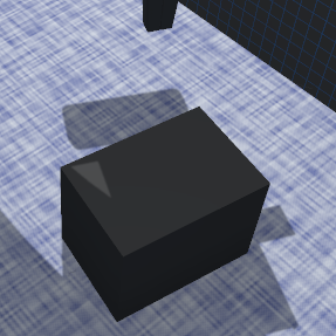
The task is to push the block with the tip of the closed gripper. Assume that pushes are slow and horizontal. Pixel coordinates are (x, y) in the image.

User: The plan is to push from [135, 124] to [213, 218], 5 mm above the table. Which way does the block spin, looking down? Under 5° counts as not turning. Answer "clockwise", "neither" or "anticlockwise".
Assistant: clockwise
